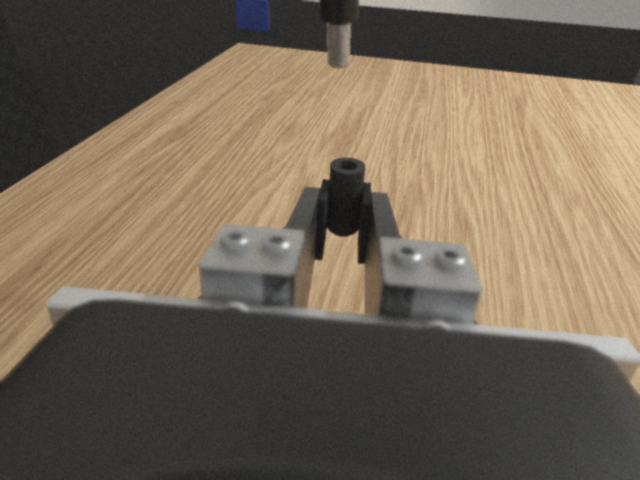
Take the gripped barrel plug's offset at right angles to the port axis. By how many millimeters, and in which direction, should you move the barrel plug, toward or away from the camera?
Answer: 4.3 mm away from the camera
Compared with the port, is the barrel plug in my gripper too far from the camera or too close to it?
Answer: It's too close to the camera.
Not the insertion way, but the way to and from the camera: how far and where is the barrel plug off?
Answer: 4.3 mm too close to the camera
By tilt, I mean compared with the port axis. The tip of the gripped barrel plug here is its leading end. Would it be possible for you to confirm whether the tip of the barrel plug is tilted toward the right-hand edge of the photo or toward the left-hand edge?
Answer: It is tilted toward the right-hand edge.
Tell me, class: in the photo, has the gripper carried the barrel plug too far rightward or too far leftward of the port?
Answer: It has carried it too far leftward.
